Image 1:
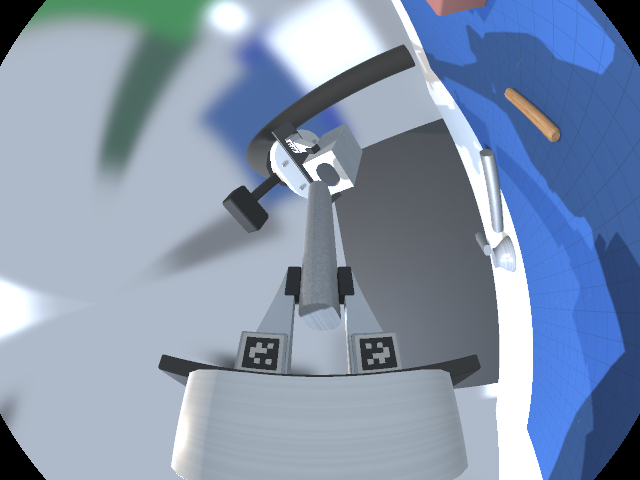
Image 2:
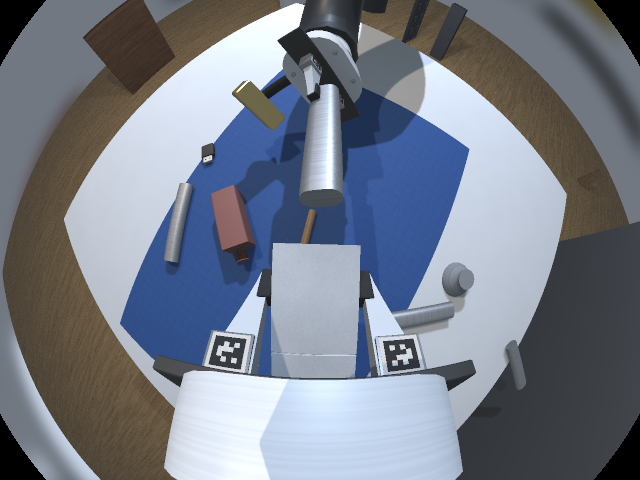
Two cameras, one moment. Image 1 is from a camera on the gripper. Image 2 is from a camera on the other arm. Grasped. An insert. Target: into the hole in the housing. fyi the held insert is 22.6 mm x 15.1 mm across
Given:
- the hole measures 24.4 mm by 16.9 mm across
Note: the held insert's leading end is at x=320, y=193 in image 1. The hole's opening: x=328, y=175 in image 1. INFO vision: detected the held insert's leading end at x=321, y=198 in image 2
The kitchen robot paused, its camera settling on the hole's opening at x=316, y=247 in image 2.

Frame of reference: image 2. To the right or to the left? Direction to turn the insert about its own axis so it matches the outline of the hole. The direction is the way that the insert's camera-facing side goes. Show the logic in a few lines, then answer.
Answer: Across its tip, its midline runs from x=299, y=200 to x=343, y=196
Matched to the hole, that would run from x=298, y=197 to x=343, y=199
So it's rolled about 13° to the left
Answer: Right

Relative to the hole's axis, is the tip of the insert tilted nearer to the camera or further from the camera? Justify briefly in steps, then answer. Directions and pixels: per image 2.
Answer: Tip at x=321, y=198
50 mm back along its center line: x=323, y=134
If it were straight, that would be at x=323, y=118
The difference has a component of 13.7 px further from the camera
At about 0.93 px/mm, that's 13.7 / 0.93 = 14.7 mm
Its tail end leans asin(14.7 / 50) = 17° that way, so its tip points nearer to the camera
Answer: Nearer

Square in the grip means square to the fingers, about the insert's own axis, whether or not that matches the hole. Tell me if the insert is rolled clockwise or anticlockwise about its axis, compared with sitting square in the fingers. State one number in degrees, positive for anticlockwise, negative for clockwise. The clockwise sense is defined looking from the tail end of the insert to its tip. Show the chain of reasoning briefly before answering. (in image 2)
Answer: Across its tip, its midline runs from x=299, y=200 to x=343, y=196
Square in the fingers, that would run from x=302, y=204 to x=341, y=192
So it's rolled about 19° anticlockwise
Answer: 19

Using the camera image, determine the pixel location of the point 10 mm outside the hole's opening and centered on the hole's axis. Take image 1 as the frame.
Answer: x=325, y=181

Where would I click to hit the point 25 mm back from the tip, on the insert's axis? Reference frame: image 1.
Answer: x=320, y=210

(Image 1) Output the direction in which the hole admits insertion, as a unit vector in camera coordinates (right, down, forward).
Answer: [0.25, -0.72, 0.65]

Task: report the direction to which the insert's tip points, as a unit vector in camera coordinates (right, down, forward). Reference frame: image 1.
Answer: [0.00, -0.63, 0.77]

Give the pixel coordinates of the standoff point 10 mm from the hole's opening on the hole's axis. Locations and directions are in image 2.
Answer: x=317, y=227

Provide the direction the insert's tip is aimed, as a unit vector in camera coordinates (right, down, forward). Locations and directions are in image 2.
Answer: [-0.03, 0.91, -0.41]

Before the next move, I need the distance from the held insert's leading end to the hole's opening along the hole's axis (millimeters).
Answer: 24.2

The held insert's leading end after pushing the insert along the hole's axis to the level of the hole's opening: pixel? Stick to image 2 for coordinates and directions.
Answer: x=319, y=247

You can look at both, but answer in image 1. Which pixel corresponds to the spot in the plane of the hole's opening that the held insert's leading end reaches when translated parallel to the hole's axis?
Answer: x=327, y=177

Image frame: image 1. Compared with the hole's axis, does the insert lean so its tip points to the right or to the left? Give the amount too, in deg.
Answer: 11 deg left

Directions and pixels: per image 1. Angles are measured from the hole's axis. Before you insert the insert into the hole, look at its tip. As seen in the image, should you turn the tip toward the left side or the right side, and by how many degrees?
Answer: The right side, 11 degrees
